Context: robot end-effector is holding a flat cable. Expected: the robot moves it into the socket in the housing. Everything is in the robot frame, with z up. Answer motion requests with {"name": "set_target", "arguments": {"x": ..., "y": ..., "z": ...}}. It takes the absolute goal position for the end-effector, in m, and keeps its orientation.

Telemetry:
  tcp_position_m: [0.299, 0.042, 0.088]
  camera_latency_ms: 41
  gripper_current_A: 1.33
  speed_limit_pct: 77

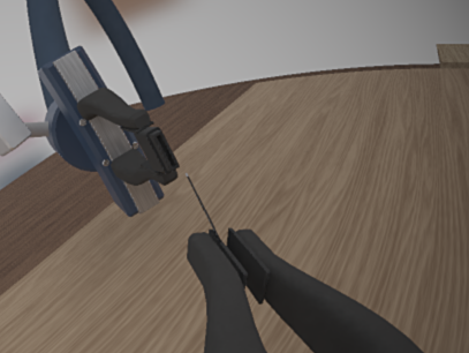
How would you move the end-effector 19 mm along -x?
{"name": "set_target", "arguments": {"x": 0.280, "y": 0.042, "z": 0.088}}
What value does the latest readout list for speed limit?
77%
